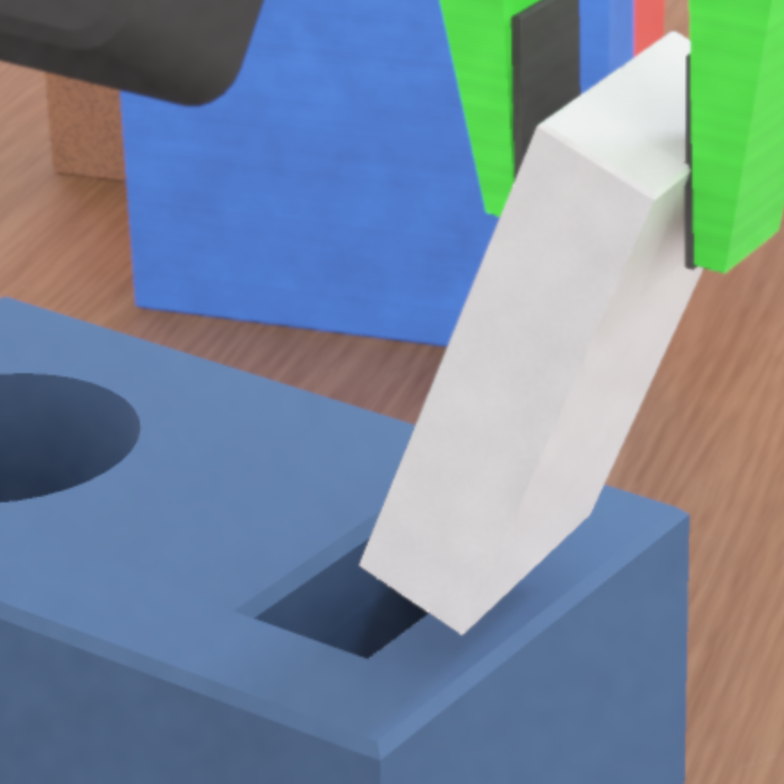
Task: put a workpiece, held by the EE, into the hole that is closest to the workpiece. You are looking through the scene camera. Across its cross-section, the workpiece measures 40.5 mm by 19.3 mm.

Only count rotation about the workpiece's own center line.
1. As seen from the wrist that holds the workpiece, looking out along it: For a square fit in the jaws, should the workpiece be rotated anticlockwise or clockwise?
Clockwise
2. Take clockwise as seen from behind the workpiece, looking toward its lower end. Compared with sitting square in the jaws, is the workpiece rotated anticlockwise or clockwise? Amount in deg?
Anticlockwise, 3 degrees
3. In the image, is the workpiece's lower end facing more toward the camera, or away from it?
Away
